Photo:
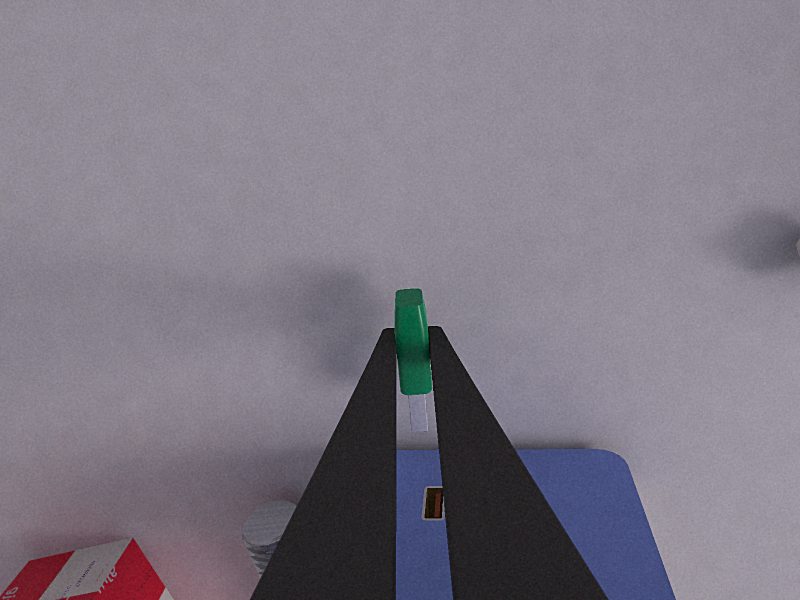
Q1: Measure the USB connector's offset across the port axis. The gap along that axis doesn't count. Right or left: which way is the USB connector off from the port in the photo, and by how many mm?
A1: Left, 2.3 mm

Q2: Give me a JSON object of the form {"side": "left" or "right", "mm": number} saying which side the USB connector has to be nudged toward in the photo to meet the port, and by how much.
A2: {"side": "right", "mm": 2.3}

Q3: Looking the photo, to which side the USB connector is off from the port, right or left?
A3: Left

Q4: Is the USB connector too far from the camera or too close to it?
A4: Too far from the camera, by 6.9 mm.

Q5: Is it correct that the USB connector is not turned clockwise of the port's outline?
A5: Yes

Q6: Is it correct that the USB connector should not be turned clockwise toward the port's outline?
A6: No
